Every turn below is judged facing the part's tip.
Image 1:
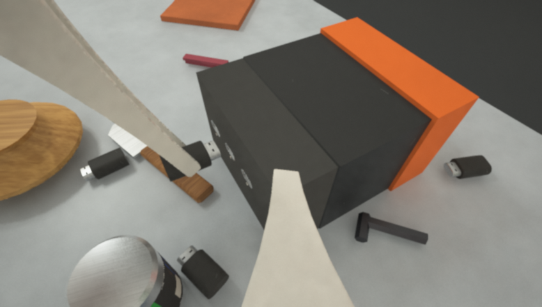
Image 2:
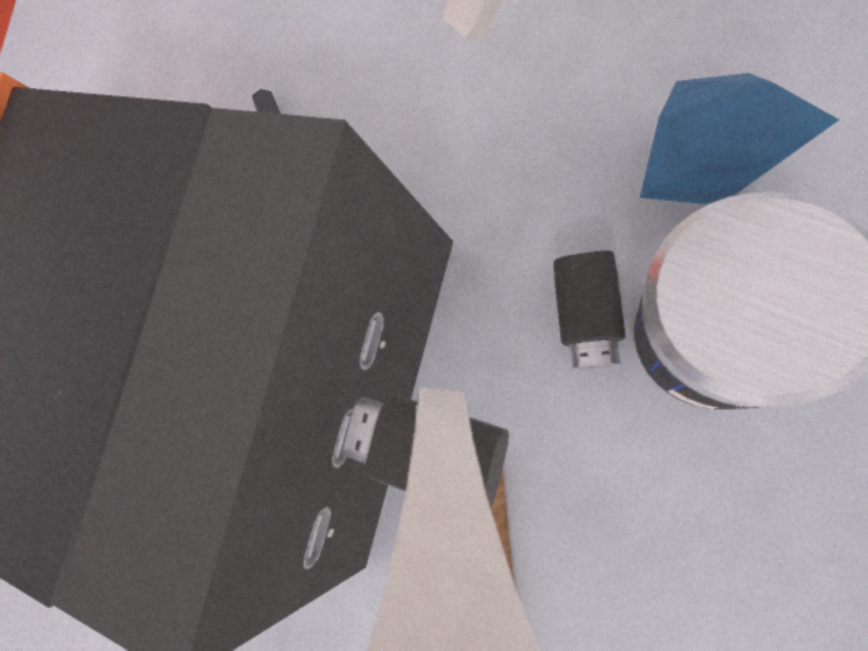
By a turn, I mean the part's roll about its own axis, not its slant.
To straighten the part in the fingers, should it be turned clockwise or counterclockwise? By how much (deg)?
20° clockwise
